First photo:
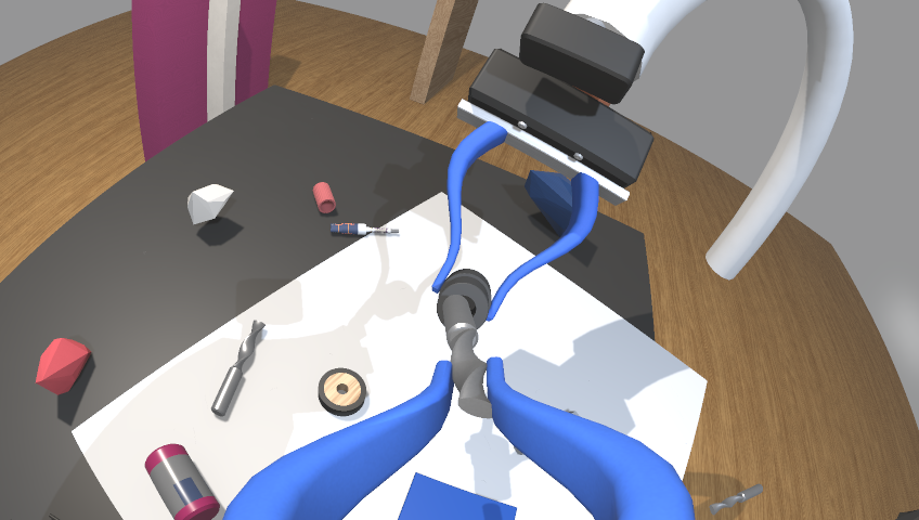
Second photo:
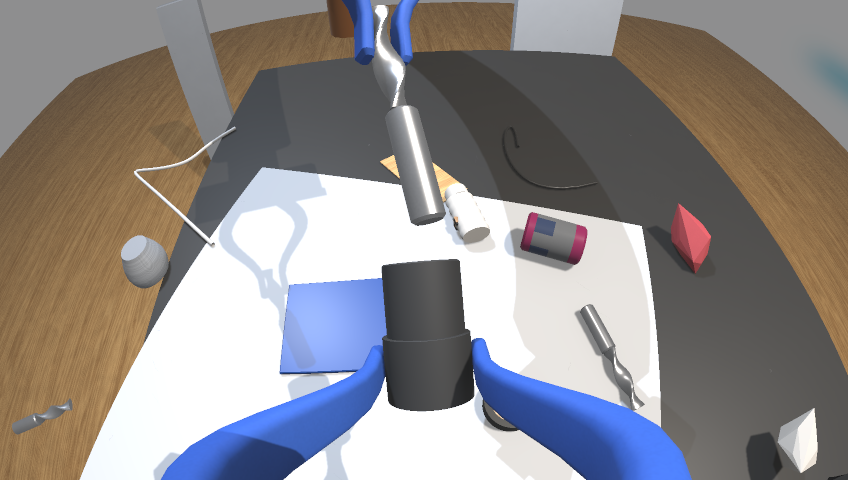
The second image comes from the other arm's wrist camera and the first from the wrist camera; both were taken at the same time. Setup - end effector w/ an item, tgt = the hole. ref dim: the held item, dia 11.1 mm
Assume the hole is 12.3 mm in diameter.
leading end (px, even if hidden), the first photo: (455, 306)

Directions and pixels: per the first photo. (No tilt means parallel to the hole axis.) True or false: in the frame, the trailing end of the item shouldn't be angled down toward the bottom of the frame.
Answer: True

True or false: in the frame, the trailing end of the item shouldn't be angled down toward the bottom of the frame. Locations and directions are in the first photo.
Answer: True
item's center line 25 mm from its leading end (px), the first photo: (460, 326)
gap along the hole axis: 12.1 mm
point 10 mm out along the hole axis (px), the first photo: (461, 313)
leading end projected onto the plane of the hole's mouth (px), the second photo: (432, 261)
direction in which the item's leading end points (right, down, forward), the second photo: [0.24, 0.96, -0.13]

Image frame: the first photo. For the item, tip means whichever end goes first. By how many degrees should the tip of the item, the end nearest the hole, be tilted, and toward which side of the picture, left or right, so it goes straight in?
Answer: 8° to the right

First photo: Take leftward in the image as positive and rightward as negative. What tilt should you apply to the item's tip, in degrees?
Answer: -8°
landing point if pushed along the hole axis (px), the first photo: (457, 300)
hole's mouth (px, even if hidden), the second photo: (420, 262)
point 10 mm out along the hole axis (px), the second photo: (417, 230)
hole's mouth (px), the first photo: (462, 308)
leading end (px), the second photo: (429, 221)
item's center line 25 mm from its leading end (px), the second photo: (409, 146)

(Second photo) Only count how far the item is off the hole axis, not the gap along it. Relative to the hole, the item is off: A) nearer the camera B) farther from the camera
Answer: A

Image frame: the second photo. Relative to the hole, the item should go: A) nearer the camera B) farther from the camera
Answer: B
